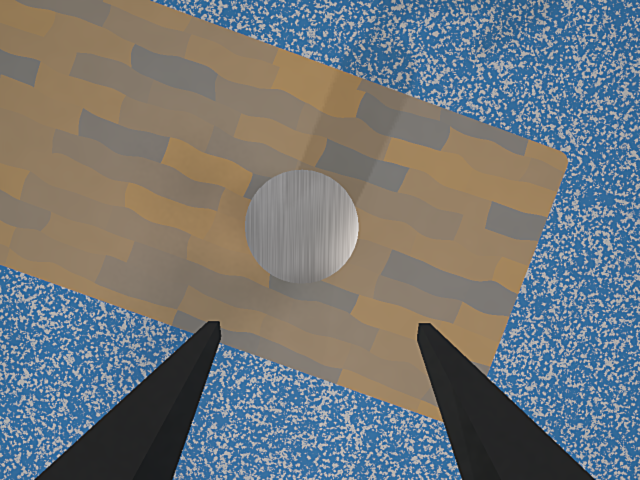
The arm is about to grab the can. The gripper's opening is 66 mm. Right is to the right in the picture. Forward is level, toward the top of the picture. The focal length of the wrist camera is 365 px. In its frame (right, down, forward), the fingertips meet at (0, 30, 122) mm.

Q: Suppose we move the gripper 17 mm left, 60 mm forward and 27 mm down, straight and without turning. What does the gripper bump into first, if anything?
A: Nothing

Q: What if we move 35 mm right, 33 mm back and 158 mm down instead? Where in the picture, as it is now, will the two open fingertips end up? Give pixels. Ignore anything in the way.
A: (322, 313) and (408, 313)

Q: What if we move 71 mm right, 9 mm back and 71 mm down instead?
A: (390, 307) and (514, 308)

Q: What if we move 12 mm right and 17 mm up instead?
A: (246, 345) and (475, 347)
